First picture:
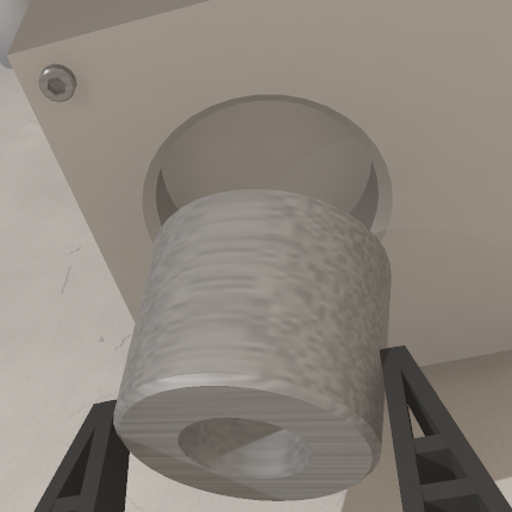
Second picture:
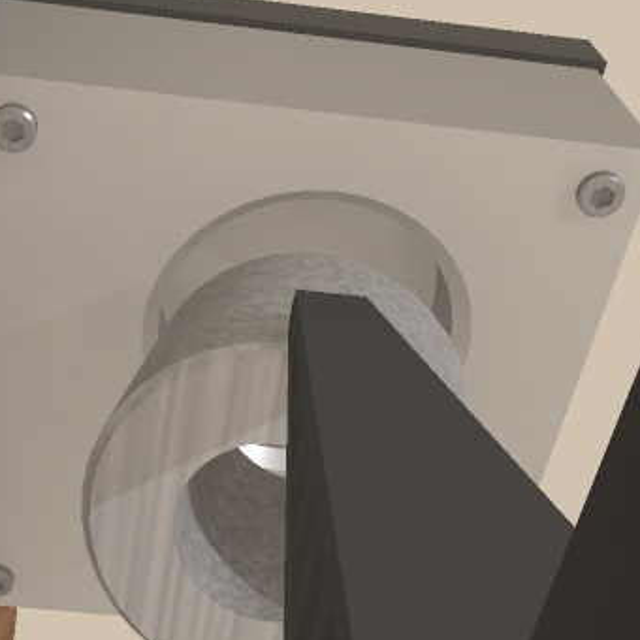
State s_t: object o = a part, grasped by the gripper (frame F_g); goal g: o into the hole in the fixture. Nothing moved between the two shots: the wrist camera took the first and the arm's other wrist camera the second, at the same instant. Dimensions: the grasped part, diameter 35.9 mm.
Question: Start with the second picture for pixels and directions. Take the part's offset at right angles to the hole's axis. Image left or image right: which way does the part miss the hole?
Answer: Image left
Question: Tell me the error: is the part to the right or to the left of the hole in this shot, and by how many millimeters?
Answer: To the left, 1.4 millimeters
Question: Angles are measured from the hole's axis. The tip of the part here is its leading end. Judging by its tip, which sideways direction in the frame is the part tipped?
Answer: Right
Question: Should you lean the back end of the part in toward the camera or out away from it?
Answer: away
